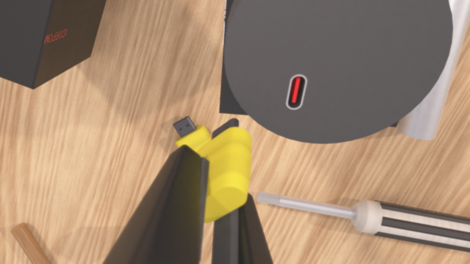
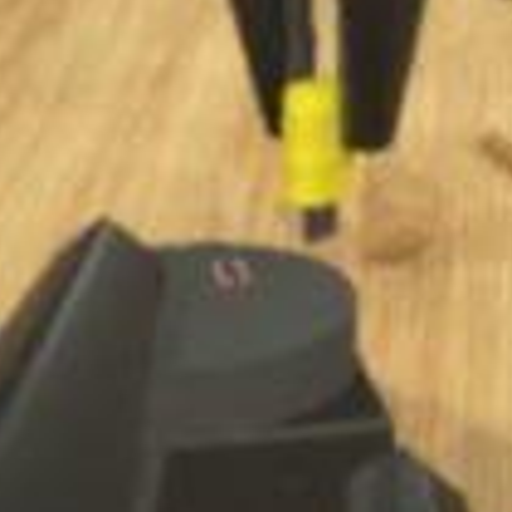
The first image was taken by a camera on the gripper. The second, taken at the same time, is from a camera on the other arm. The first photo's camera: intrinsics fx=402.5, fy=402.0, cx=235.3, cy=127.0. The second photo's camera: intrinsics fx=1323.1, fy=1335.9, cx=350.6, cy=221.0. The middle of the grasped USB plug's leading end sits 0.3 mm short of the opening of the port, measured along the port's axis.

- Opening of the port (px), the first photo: x=296, y=92
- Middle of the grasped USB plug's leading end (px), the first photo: x=225, y=127
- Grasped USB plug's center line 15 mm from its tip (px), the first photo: x=220, y=170
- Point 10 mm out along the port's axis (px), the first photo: x=300, y=118
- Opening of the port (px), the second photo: x=230, y=272
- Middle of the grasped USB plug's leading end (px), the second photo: x=320, y=238
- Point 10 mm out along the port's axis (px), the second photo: x=228, y=208
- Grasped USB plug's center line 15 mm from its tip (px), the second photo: x=320, y=146
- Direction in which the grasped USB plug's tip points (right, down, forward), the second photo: [-0.01, 0.96, 0.29]
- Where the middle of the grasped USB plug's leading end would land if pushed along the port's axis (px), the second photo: x=320, y=239
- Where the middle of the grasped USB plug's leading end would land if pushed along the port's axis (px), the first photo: x=225, y=126
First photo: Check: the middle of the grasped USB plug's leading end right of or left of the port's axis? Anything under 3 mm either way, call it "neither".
Left
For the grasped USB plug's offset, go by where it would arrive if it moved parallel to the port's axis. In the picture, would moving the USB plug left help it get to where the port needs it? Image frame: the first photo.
No
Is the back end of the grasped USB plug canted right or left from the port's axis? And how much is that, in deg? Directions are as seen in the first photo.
1 degree left
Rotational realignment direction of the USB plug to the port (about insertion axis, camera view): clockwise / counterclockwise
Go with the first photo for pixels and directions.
counterclockwise
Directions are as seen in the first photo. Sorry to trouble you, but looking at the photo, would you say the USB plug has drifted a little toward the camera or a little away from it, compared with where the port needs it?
away
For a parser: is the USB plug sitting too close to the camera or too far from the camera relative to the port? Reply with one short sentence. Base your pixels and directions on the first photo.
It is too far from the camera.
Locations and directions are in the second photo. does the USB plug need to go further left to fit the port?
yes
